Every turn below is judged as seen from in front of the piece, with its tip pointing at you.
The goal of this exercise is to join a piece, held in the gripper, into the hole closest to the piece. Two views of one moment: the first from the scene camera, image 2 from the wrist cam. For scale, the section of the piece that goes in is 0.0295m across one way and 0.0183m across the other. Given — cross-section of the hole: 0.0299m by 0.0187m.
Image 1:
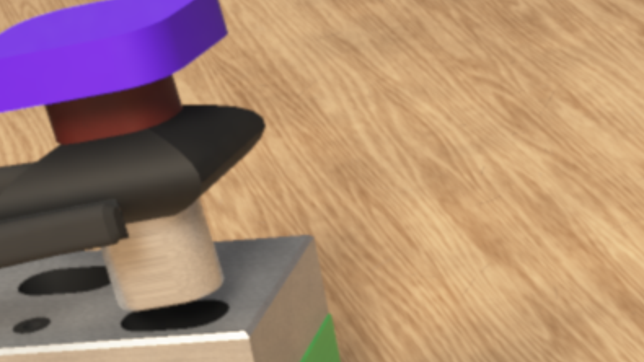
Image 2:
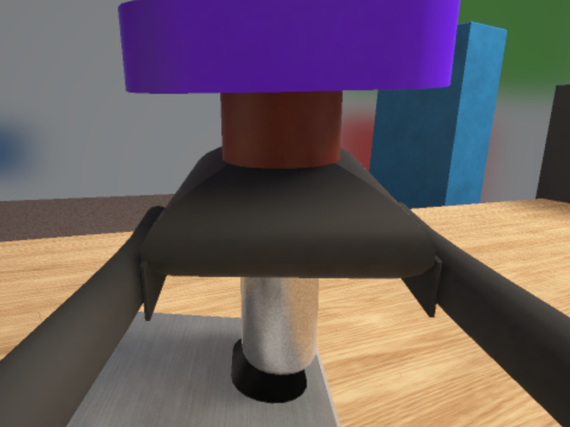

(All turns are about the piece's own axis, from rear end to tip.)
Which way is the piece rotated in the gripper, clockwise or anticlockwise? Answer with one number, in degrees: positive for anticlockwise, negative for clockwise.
2.9
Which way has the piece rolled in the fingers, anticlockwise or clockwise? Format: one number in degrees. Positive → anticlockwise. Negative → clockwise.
2.9
